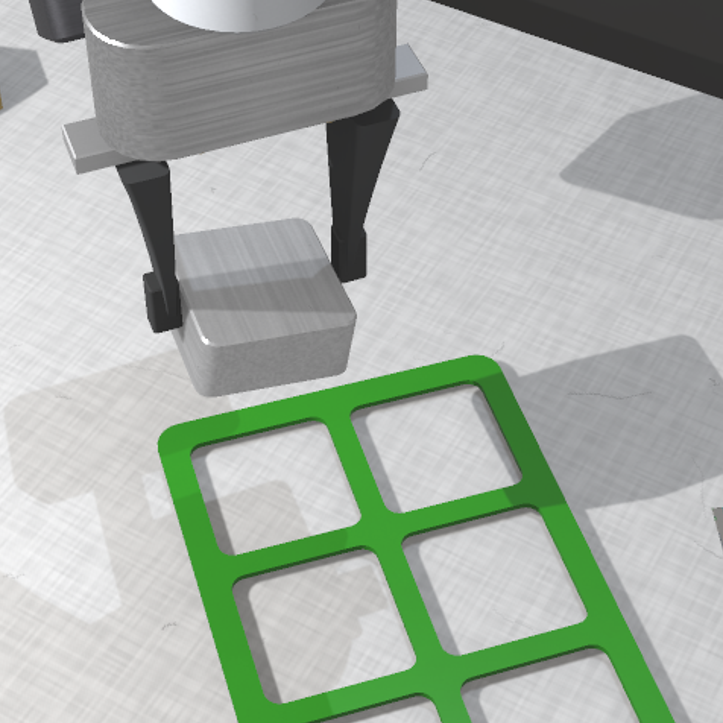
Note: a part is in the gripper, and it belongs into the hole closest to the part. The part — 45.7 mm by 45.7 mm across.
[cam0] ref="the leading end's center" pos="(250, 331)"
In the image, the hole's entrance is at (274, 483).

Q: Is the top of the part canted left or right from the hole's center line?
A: right
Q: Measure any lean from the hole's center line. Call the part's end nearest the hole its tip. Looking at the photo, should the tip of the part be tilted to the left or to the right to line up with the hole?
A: To the right.
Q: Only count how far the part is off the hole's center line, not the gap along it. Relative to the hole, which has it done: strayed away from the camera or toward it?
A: toward
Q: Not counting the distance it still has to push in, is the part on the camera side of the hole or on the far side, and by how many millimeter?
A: On the camera side, 0.9 mm.
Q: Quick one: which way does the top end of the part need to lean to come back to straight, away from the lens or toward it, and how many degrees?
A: Toward the lens, 2°
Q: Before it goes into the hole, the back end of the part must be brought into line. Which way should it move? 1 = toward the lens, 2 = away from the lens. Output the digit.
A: 1
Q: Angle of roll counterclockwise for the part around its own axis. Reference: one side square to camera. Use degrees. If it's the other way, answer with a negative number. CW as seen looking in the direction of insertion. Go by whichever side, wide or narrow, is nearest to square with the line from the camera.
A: +24
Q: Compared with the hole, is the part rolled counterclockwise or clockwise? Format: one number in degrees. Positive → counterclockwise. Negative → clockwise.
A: +3
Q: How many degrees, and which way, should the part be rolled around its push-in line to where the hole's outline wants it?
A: 3° clockwise.
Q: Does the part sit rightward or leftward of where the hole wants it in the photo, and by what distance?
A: Leftward, 4.6 mm
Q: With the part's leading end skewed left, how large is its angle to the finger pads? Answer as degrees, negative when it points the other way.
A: +9
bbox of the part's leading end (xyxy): [156, 269, 348, 399]
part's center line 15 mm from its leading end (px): (256, 294)
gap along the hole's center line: 72.7 mm
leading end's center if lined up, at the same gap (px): (266, 328)
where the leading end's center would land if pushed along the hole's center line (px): (260, 486)
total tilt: 9°
